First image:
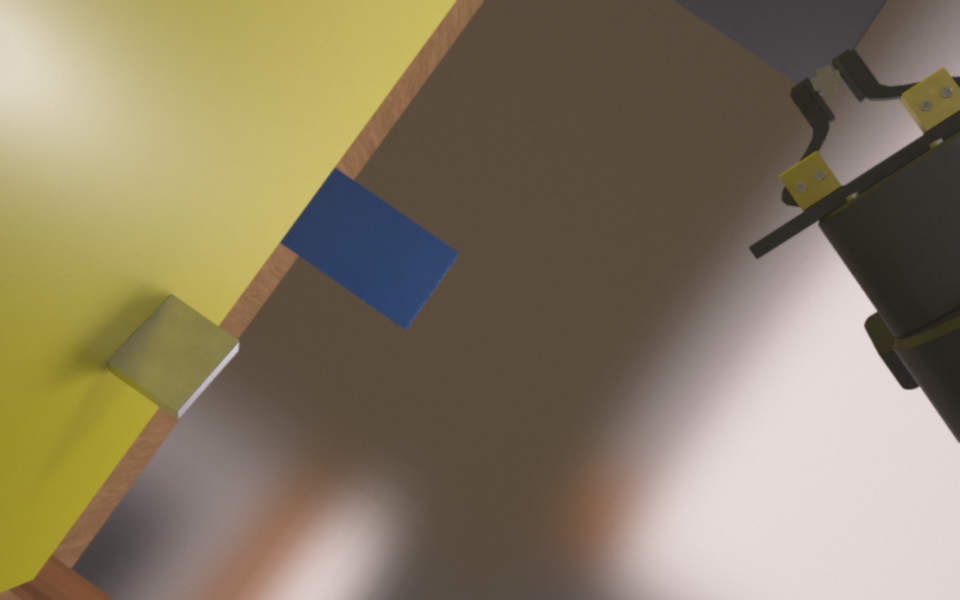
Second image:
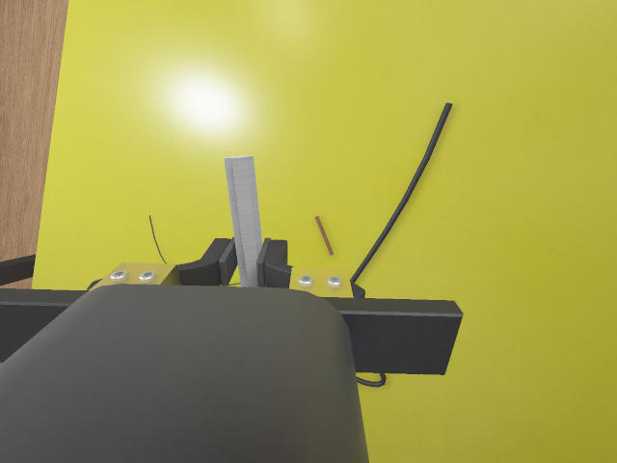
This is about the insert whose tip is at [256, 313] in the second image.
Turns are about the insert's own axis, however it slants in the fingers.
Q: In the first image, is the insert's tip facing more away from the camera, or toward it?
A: toward
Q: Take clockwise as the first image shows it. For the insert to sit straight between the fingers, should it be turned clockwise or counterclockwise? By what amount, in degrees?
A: 17.0° counterclockwise
